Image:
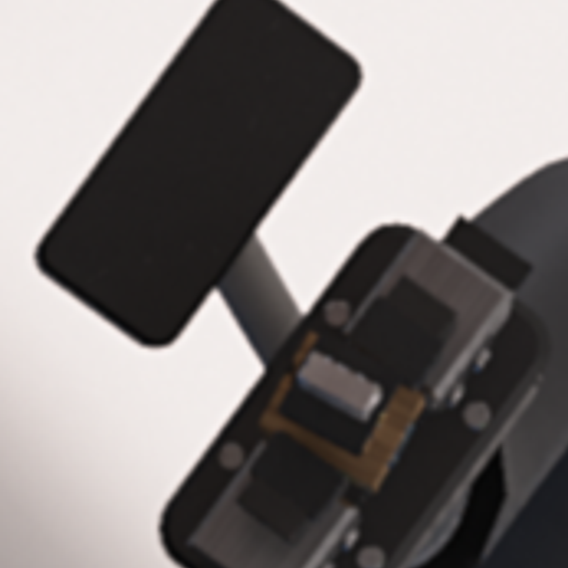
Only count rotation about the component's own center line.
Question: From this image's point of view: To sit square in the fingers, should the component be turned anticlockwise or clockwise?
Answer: Clockwise
